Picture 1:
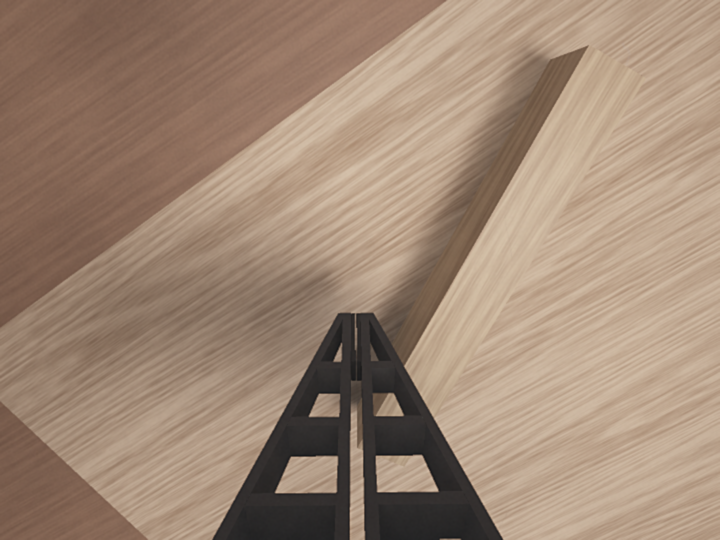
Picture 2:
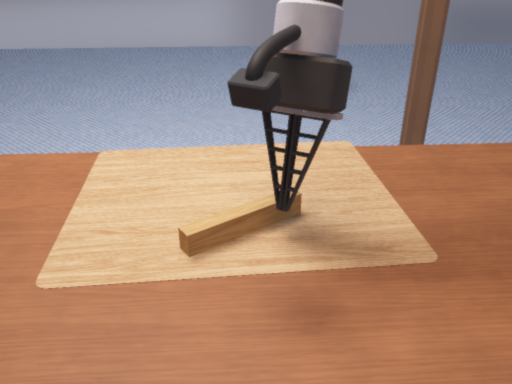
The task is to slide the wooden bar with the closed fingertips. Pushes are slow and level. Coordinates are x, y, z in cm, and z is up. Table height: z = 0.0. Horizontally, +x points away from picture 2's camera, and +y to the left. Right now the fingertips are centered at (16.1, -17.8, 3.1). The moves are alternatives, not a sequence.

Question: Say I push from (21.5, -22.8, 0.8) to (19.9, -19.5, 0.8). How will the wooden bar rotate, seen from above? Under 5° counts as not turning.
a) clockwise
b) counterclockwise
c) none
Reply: c

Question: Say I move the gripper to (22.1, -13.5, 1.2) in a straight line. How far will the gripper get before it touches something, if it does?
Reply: About 1.8 cm

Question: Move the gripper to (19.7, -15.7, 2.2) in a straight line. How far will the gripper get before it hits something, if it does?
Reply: About 2.1 cm

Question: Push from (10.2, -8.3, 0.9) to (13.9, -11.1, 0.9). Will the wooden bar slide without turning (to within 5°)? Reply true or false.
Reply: true

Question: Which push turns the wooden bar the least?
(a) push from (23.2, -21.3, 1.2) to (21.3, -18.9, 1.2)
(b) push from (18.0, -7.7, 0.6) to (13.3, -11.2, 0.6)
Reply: (a)

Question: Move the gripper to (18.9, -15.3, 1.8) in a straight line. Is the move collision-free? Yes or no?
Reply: No
